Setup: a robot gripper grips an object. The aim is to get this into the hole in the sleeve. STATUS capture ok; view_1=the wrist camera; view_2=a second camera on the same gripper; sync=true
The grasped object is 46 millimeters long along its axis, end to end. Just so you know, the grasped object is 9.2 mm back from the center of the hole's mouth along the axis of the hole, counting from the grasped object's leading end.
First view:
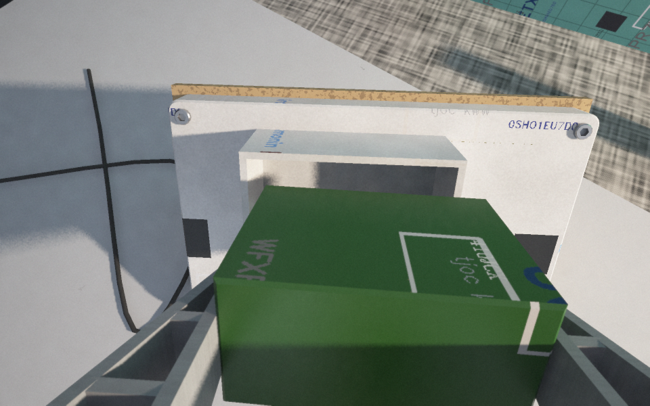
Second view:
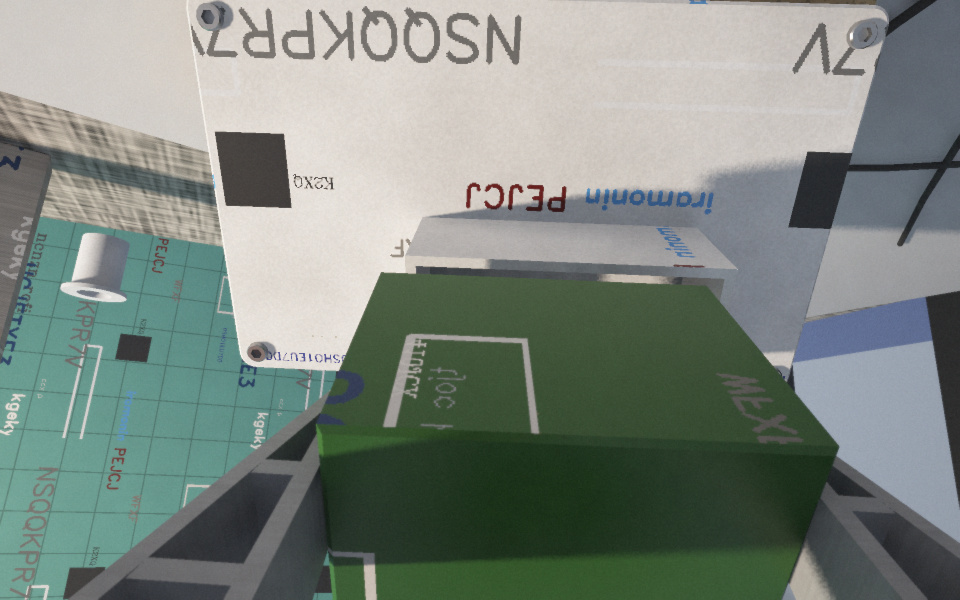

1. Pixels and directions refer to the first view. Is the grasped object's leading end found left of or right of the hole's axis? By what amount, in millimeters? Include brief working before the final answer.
Leading end at [369, 238], hole at [348, 212]
Gap along the axis ≈ 9.2 mm
Pushed straight in, it lands at [367, 223]
Its miss has a component of 17.9 px right
Scale that way ≈ 3.32 px/mm
Offset = 17.9 / 3.32 = 5.4 mm
=> 5.4 mm right
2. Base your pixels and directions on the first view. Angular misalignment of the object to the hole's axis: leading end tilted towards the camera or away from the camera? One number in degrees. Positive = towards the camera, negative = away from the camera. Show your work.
Leading end at [369, 238]
30 mm back along its center line: [374, 305]
If it were straight, that would be at [377, 307]
The difference has a component of 2.3 px towards the camera
At about 3.76 px/mm, that's 2.3 / 3.76 = 0.6 mm
Its tail end leans asin(0.6 / 30) = 1° that way, so its leading end points away from the camera
=> -1
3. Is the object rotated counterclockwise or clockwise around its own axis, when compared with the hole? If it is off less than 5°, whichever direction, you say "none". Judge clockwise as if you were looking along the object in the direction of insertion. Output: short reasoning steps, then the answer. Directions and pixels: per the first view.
Across its leading end, its midline runs from [269, 231] to [471, 245]
Matched to the hole, that would run from [270, 232] to [471, 244]
So it's rolled about 1° clockwise
=> none
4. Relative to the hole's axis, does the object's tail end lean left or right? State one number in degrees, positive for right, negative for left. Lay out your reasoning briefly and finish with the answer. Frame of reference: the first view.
Leading end at [369, 238]
30 mm back along its center line: [374, 305]
If it were straight, that would be at [377, 307]
The difference has a component of 3.6 px left
At about 4.7 px/mm, that's 3.6 / 4.7 = 0.8 mm
Its tail end leans asin(0.8 / 30) = 2° that way, so its leading end points right
=> -2
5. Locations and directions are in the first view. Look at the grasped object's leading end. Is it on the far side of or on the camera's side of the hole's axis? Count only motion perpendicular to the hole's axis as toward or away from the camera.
far side
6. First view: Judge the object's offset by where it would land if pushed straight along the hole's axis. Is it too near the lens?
No
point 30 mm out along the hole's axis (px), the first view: [350, 268]
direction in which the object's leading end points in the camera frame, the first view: [0.08, -0.39, 0.92]
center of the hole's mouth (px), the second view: [561, 342]
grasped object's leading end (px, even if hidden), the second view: [536, 347]
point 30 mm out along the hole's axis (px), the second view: [578, 430]
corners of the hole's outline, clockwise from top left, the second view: [415, 265], [724, 278], [696, 412], [417, 398]
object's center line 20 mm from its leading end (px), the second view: [545, 409]
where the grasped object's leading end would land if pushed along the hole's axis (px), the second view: [534, 325]
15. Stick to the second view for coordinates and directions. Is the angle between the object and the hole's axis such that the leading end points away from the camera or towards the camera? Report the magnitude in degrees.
1° towards
